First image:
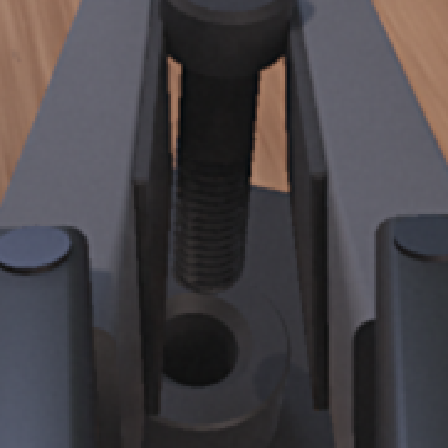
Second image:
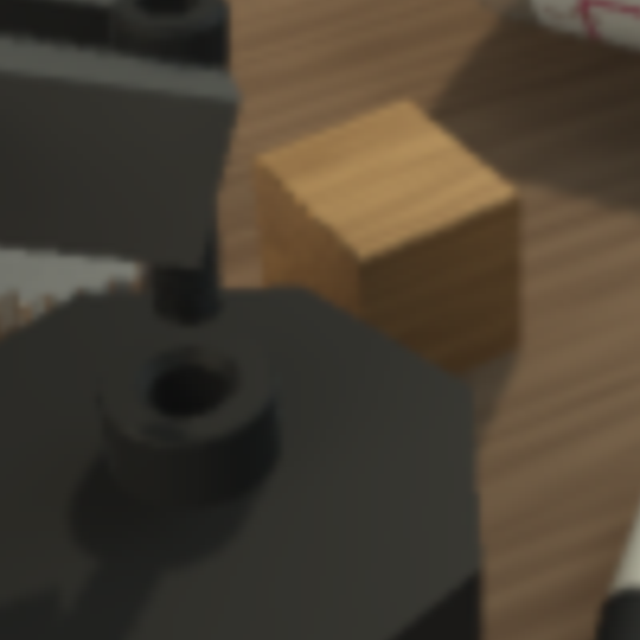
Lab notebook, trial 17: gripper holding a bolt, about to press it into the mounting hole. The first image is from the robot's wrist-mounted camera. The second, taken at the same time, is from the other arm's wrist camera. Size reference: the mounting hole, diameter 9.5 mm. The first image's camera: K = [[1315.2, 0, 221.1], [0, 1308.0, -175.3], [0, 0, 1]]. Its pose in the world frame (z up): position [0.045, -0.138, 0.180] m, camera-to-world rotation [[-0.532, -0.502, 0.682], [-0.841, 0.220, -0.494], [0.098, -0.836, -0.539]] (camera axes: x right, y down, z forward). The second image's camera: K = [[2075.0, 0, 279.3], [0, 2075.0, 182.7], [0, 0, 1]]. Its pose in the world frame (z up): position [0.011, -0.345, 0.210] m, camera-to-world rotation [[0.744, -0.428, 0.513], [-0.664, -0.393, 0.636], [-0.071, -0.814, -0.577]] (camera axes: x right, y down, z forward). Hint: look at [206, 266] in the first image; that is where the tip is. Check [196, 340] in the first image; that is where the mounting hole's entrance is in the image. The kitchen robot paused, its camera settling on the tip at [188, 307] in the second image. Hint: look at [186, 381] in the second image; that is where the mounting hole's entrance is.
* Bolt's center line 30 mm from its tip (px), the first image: [222, 48]
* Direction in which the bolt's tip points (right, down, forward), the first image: [-0.06, 0.86, 0.50]
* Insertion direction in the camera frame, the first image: [-0.10, 0.84, 0.54]
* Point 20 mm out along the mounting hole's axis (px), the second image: [169, 243]
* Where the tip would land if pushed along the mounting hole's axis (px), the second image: [197, 380]
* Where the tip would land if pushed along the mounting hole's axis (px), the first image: [197, 330]
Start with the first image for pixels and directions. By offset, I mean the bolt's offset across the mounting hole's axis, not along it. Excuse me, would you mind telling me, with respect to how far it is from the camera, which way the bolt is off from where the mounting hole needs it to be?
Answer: Too far from the camera
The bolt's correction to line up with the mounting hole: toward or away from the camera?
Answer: Toward
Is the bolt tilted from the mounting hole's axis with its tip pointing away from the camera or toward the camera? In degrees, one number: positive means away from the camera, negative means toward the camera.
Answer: -2
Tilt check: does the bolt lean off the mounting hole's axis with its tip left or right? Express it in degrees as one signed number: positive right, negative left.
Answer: 3
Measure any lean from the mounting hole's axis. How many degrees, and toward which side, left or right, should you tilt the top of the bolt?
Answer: 3 degrees, right
